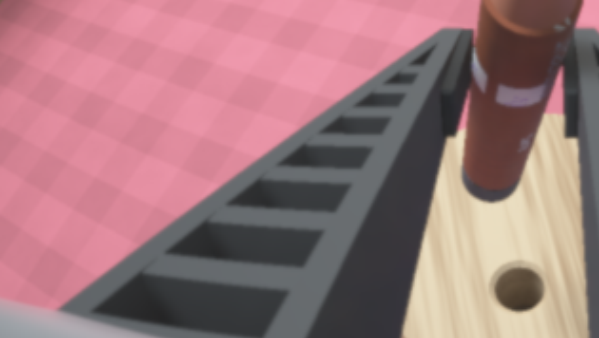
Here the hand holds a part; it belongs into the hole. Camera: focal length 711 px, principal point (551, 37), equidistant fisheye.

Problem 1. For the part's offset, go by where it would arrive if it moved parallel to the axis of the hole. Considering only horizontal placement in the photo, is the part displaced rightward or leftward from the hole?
It's displaced leftward.
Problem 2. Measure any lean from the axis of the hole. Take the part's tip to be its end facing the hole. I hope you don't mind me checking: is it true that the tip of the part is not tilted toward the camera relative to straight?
Yes
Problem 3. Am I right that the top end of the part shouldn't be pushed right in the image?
Yes
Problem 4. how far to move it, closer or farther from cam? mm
closer, 4 mm
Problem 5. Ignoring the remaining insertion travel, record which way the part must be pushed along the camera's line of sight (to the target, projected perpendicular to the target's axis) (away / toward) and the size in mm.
Toward, 4 mm
